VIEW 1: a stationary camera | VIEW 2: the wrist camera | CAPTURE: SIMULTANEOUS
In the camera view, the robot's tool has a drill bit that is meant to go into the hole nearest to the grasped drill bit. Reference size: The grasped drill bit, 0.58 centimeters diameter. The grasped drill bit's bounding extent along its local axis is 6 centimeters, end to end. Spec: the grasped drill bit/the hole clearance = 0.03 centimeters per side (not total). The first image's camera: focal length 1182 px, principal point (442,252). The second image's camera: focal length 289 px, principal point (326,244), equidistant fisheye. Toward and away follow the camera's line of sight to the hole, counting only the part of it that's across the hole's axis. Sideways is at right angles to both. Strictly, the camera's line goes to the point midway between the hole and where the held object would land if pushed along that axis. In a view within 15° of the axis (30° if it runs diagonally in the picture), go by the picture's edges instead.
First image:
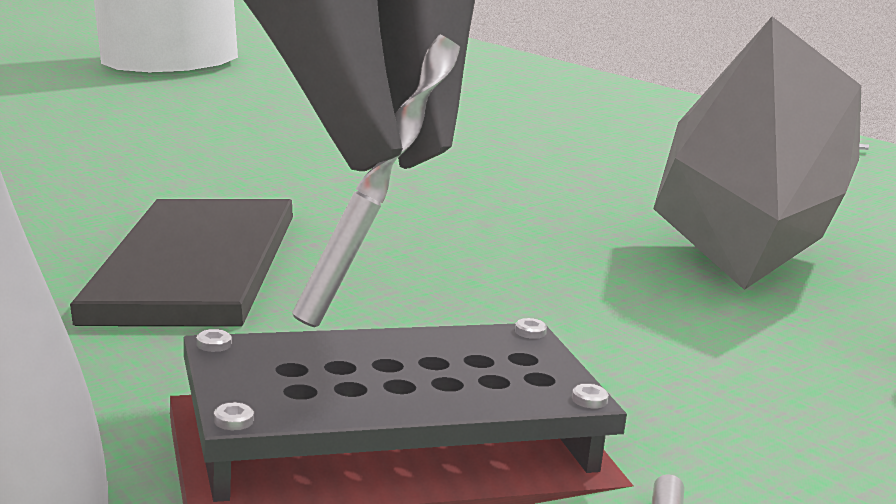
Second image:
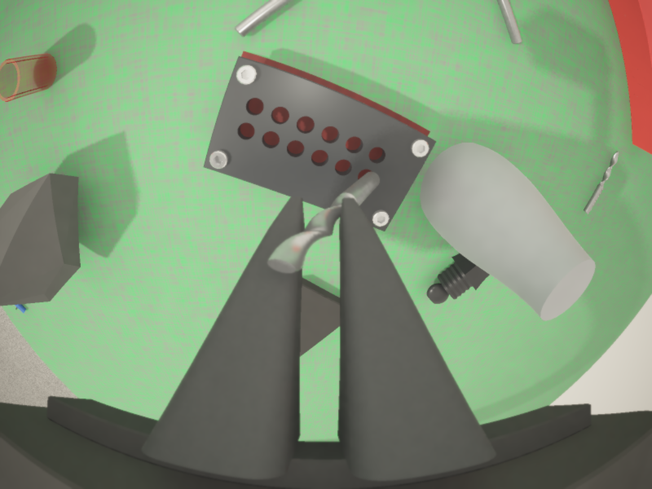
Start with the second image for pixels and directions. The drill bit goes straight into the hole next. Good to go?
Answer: Not yet. Tilt the drill bit's rear end 20.3° to the right and 18.2° further from the camera, pivoting on its leading end. Move the drill bit 1.5 mm to the left and 2.8 mm further from the camera. Then guide it straight in.
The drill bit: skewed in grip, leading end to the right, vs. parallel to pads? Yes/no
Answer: yes
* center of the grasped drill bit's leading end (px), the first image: (304,321)
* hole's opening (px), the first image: (291,370)
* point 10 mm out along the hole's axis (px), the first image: (294,322)
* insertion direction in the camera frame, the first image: [-0.08, 0.94, 0.33]
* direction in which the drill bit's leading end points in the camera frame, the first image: [-0.46, 0.88, 0.06]
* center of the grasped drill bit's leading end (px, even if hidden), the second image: (372,179)
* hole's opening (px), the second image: (365,177)
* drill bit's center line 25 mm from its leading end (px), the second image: (348,201)
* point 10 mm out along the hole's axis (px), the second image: (371,186)
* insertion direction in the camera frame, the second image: [-0.06, -0.54, 0.84]
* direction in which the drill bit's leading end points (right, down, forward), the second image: [0.40, -0.44, 0.81]
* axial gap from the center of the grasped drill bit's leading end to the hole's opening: 11.4 mm
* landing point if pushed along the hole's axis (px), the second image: (366,169)
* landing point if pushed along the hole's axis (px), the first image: (301,376)
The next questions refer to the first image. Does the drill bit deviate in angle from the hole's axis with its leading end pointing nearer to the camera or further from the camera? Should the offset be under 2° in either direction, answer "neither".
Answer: nearer
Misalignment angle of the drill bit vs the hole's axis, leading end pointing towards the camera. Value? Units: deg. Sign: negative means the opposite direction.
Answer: 12.3
